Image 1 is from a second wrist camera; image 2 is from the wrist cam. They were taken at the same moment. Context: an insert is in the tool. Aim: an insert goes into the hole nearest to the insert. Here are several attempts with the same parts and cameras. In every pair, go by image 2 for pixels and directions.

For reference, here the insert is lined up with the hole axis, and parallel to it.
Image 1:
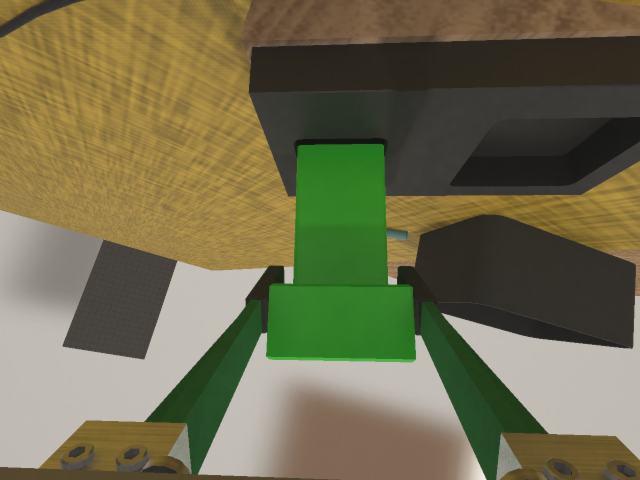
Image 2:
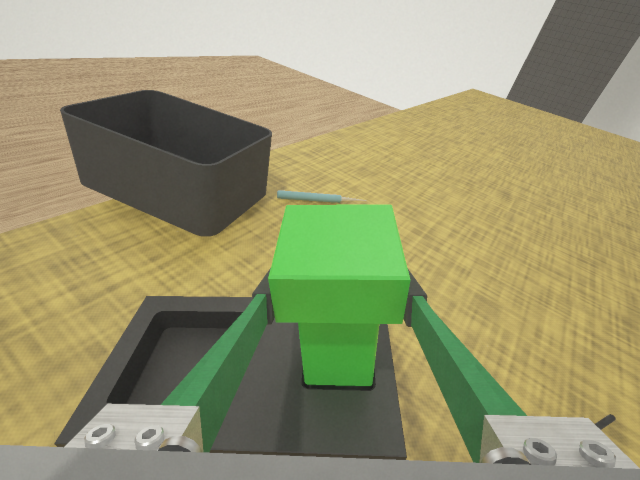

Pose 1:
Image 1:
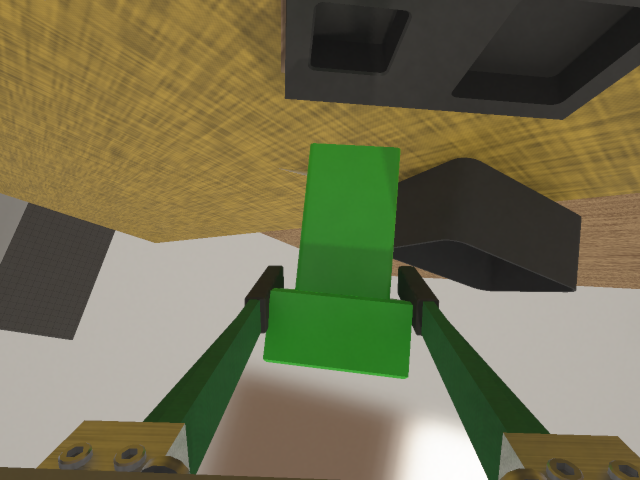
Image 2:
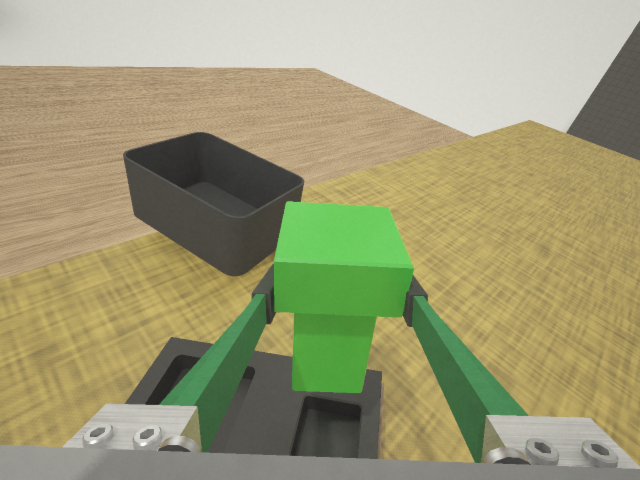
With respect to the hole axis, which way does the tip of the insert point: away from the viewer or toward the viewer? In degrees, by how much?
4° toward
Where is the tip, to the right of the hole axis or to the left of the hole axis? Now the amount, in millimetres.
0.4 mm right
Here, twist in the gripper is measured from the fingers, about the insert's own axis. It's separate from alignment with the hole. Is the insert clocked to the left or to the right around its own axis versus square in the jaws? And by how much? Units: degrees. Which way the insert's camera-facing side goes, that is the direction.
3° right
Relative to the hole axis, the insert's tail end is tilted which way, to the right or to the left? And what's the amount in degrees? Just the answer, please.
5° right
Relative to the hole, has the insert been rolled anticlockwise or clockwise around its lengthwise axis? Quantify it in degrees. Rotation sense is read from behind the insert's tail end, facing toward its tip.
12° anticlockwise
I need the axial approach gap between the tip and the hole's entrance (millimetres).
48.6

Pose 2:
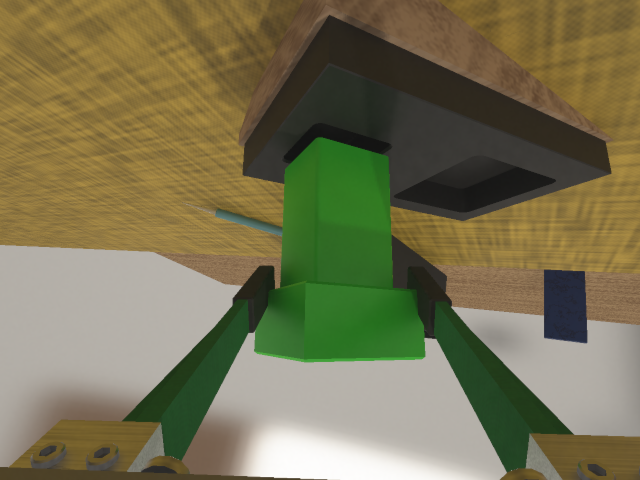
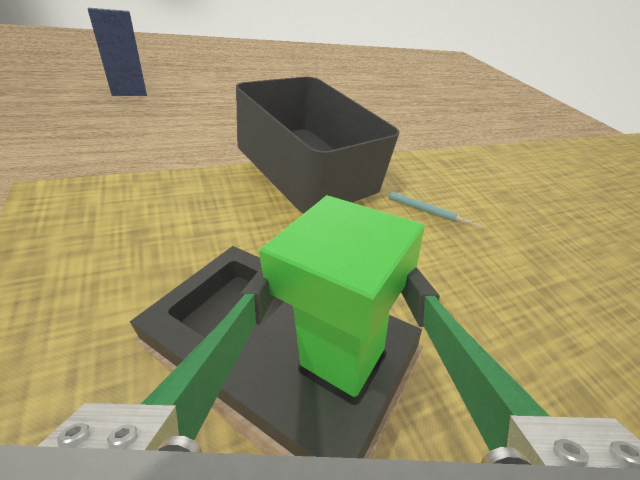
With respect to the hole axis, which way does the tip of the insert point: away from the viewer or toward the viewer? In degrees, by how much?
0°
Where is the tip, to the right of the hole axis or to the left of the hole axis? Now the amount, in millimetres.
0.0 mm
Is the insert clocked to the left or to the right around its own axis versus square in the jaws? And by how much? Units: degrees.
31° left
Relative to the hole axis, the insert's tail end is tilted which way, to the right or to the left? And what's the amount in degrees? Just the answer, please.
0°
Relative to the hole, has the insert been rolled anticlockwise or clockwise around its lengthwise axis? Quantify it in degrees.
0°
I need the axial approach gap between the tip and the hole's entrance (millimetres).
5.1

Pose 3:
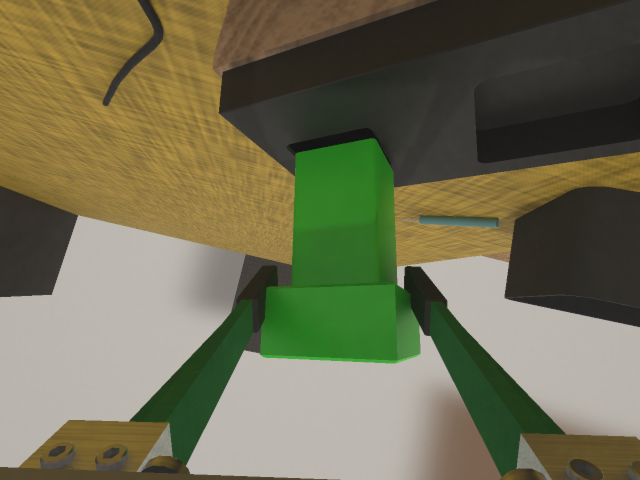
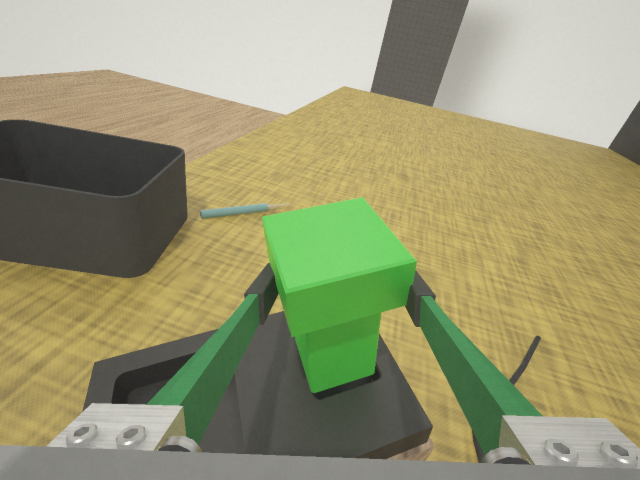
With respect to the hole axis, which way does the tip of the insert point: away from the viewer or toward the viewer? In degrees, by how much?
0°
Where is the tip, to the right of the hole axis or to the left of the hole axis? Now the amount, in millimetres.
2.2 mm left
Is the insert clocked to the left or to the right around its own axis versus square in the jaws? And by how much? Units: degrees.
20° right
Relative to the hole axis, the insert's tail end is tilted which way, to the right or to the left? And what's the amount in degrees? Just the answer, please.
0°
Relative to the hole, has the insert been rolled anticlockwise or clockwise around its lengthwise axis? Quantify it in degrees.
1° clockwise
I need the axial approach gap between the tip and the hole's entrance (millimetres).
3.4

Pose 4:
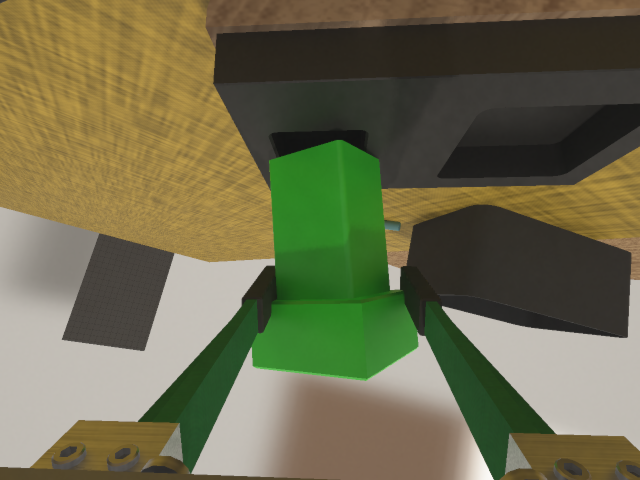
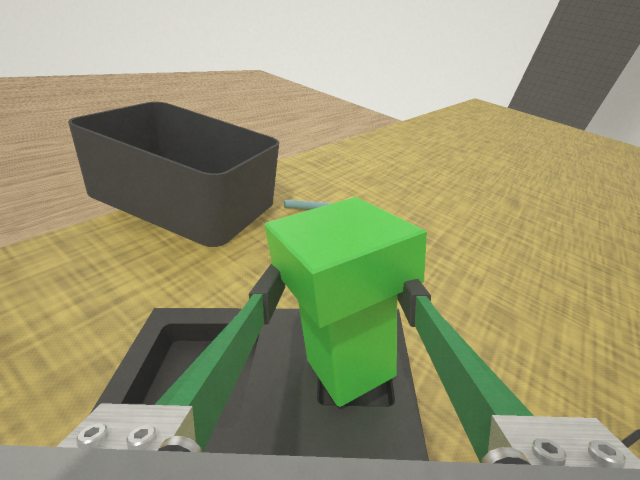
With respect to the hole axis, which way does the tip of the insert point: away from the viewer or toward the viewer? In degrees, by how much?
7° toward
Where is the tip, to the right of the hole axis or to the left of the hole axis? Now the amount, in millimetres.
2.2 mm left
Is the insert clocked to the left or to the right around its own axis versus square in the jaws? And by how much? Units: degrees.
30° right
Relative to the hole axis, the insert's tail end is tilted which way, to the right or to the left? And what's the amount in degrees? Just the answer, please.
4° left
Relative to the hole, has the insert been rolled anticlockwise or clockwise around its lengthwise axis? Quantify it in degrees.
31° anticlockwise
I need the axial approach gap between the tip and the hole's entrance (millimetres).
2.9
